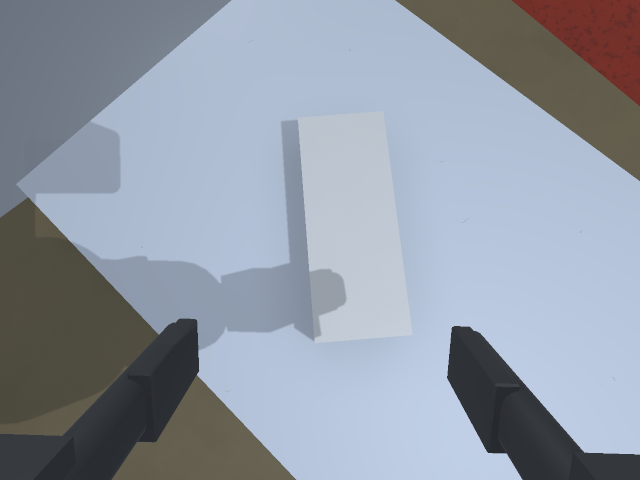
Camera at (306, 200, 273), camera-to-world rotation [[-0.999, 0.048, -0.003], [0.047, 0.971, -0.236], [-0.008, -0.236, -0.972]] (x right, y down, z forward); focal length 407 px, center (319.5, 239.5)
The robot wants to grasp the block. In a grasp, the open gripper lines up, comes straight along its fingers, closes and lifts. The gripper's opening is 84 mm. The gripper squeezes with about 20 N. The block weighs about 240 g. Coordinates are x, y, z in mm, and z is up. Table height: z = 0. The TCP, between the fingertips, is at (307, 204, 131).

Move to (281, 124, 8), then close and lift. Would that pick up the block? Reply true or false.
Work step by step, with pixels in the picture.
Open fingertips: (293, 219) and (418, 222)
Their height above the table: 8 mm
Way in: clear.
The fingers overlap it by 31 mm from their tips.
Width at the pads: 58 mm
Once gripped, the pads press on it about 5° from head-on.
Weight: about 240 g
Center of mass: (349, 226)
The pads can hold that.
Answer: true

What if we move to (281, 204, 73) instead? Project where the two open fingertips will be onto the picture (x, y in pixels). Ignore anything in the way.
(289, 340) and (466, 345)

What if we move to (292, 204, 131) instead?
(241, 343) and (491, 350)

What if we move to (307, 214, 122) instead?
(206, 375) and (444, 382)

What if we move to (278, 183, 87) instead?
(292, 293) and (477, 298)

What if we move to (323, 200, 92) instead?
(187, 335) and (381, 341)

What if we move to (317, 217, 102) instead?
(194, 379) and (405, 385)

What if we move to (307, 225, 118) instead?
(208, 406) and (445, 413)

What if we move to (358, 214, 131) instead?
(41, 386) and (295, 394)
